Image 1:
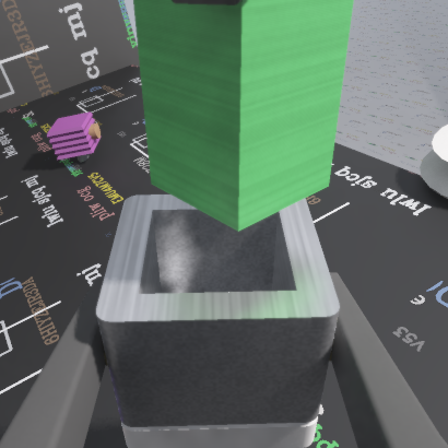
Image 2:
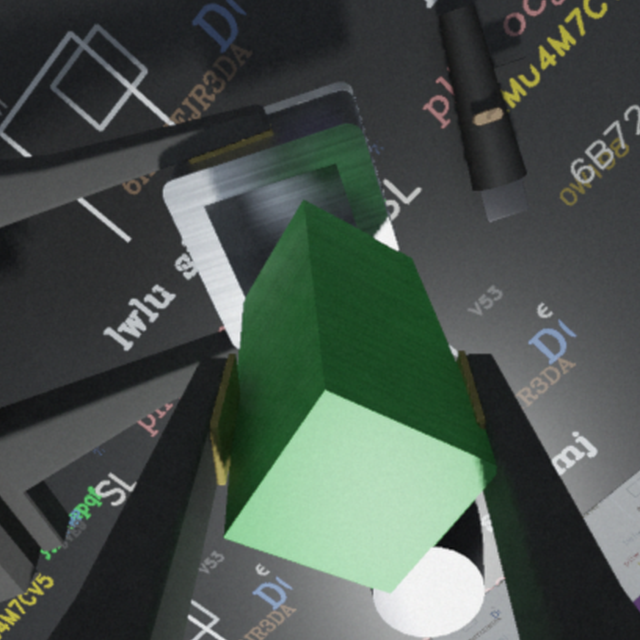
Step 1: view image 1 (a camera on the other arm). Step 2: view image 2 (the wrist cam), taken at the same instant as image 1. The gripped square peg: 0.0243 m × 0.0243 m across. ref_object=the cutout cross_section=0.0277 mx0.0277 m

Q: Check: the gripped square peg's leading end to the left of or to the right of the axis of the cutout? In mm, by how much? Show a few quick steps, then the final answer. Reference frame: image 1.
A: Leading end at x=239, y=185, cutout at x=216, y=245
Gap along the axis ≈ 10.3 mm
Pushed straight in, it lands at x=238, y=229
Its miss has a component of 22.1 px right
Scale that way ≈ 4.95 px/mm
Offset = 22.1 / 4.95 = 4.5 mm
Answer: 4.5 mm right
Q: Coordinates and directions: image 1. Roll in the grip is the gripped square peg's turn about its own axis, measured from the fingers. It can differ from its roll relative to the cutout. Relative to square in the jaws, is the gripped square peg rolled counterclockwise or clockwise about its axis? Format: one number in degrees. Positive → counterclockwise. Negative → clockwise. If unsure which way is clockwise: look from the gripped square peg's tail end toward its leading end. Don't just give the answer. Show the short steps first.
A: Across its leading end, its midline runs from x=191, y=205 to x=281, y=167
Square in the fingers, that would run from x=222, y=215 to x=252, y=160
So it's rolled about 32° clockwise
Answer: -32
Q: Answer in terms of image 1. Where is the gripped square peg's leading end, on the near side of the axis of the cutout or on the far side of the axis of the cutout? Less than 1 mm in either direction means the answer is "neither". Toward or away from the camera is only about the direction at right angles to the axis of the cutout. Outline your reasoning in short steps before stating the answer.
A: Image 1: leading end at x=239, y=185, cutout at x=216, y=245
Image 2: leading end at x=327, y=280, cutout at x=292, y=246
Let g be the gap along the axis, d the offset away from image 1's camera, and s the offset to the right in image 1
s ≈ 4.5 mm
In image 1 it looks 11.7 mm out along the axis: 0.81 g + 0.59 d - 0.02 s = 11.7
In image 2 it looks 7.0 mm across the axis (right is positive): 0.94 d + 0.35 s = 7.0
Solving: g = 10.4 mm, d = 5.8 mm
Answer: Far side
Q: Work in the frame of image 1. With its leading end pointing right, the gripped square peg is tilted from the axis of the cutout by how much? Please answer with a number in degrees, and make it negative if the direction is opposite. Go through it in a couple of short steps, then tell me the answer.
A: Leading end at x=239, y=185
30 mm back along its center line: x=242, y=11
If it were straight, that would be at x=242, y=13
The difference has a component of 0.1 px right
At about 6.39 px/mm, that's 0.1 / 6.39 = 0.0 mm
Its tail end leans asin(0.0 / 30) = 0° that way
Answer: 0
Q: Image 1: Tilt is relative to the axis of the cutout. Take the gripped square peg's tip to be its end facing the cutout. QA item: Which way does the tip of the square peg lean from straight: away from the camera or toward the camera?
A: The tip leans 3° toward the camera.
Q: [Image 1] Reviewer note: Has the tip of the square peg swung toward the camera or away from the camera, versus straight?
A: The tip has swung 3° toward the camera.
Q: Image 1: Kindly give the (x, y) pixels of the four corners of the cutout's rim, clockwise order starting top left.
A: x=152, y=209, x=278, y=207, x=296, y=290, x=138, y=294
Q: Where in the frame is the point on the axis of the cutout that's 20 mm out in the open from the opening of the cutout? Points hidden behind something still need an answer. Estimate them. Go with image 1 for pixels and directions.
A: x=215, y=151
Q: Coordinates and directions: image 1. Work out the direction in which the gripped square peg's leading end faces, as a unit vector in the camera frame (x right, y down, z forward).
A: [0.00, 0.82, 0.57]
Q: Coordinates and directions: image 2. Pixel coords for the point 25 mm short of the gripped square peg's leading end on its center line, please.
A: x=337, y=345
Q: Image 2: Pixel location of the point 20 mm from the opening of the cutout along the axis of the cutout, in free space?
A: x=290, y=291
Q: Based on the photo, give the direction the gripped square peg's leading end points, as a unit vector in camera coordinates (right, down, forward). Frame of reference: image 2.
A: [-0.10, -0.51, 0.86]
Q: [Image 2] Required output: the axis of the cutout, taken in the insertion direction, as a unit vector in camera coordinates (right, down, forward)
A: [-0.05, -0.52, 0.85]
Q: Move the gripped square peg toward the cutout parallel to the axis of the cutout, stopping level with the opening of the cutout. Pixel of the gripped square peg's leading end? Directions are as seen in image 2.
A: x=326, y=258
